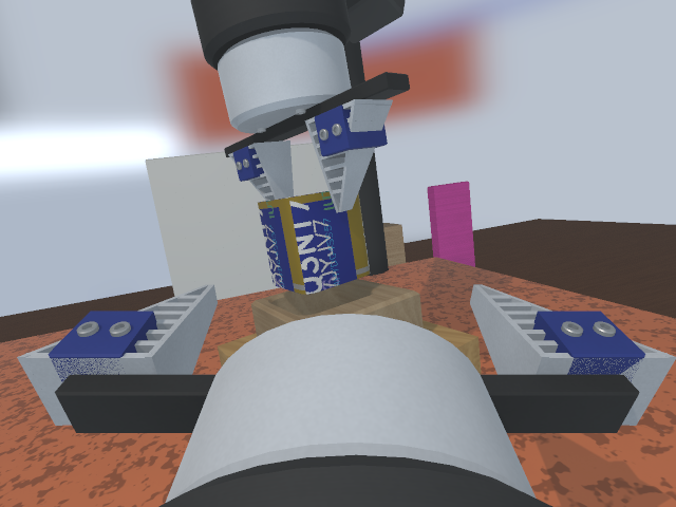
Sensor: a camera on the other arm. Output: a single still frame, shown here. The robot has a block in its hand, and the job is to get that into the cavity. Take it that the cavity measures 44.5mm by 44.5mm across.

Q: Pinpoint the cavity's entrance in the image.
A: (320, 295)
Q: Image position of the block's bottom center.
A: (320, 278)
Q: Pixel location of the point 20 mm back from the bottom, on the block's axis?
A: (314, 242)
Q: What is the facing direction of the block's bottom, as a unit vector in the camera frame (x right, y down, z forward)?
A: [0.15, 0.97, 0.17]
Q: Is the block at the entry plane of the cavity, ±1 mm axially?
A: No
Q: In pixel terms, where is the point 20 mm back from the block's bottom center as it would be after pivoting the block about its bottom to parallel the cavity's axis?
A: (315, 242)
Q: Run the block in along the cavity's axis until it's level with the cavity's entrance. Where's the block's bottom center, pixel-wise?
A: (322, 293)
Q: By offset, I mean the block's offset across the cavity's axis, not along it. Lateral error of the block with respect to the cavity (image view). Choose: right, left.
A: Right
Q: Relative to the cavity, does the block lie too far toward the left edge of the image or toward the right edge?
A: It lies too far toward the right edge.
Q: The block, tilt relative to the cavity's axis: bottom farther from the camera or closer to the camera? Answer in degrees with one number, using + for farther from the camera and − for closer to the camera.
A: 0
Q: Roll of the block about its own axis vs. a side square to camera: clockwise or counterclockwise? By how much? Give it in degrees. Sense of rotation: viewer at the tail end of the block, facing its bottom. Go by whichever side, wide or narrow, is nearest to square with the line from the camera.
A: 30 deg counterclockwise
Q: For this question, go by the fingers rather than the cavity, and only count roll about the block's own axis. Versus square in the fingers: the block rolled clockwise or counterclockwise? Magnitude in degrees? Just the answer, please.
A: 9 deg clockwise
